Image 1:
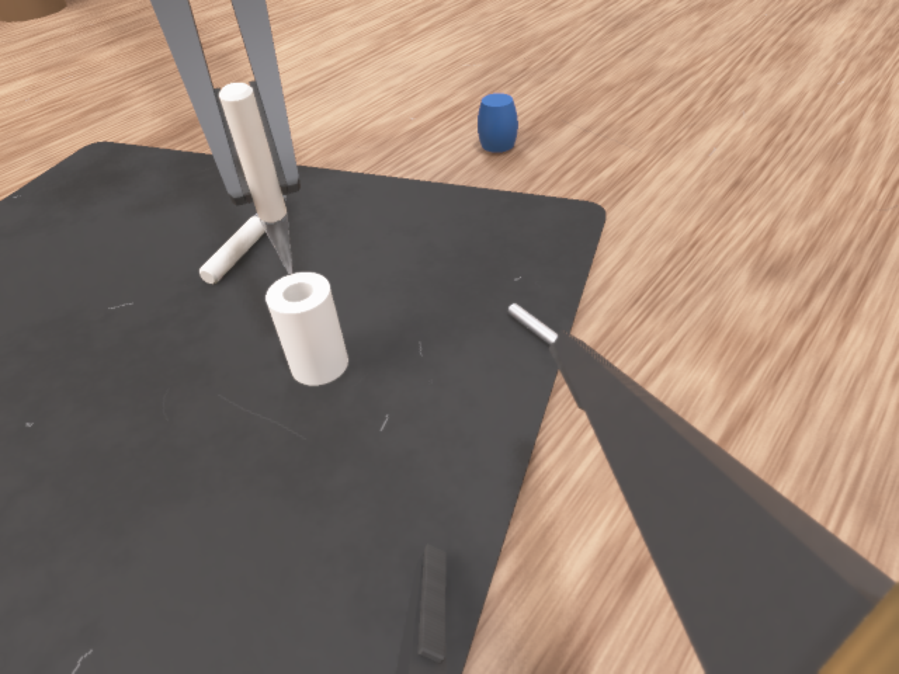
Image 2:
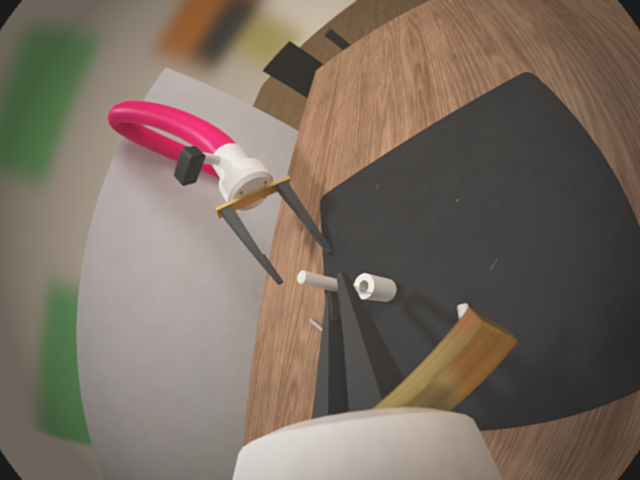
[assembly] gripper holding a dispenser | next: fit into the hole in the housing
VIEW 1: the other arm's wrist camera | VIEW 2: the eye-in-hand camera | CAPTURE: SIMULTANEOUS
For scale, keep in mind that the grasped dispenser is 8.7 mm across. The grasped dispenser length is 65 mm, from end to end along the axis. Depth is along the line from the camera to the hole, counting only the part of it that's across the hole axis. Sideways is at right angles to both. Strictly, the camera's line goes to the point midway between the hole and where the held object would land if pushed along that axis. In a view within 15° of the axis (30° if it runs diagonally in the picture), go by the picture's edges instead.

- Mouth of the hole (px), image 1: (297, 292)
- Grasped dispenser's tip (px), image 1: (290, 272)
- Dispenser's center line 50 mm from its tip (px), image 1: (250, 139)
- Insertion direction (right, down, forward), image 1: [0.07, 0.72, 0.69]
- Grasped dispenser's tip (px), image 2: (370, 293)
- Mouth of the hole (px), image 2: (363, 286)
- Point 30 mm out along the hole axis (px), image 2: (337, 281)
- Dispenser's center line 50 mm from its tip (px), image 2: (319, 281)
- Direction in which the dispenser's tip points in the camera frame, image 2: [0.79, 0.29, 0.54]
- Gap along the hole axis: 1.3 mm
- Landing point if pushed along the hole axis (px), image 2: (371, 293)
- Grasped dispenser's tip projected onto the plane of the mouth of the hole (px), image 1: (291, 275)

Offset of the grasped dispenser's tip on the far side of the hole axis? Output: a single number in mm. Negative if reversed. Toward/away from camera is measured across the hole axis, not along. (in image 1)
9.9

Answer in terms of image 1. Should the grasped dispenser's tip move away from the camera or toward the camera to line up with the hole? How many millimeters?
Toward, 9.9 mm

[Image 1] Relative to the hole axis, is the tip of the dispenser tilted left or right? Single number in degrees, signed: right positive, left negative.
0

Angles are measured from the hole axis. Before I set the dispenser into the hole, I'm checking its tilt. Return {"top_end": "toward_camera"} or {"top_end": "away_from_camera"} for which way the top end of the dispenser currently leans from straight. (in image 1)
{"top_end": "toward_camera"}

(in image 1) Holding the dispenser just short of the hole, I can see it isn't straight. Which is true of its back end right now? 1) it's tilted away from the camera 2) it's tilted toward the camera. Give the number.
2

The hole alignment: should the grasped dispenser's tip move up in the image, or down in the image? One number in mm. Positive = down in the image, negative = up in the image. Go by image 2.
-4.6

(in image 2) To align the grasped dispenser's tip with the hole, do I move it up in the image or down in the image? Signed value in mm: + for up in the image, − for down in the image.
4.6

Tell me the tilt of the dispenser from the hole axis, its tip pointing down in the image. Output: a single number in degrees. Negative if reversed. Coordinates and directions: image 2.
2
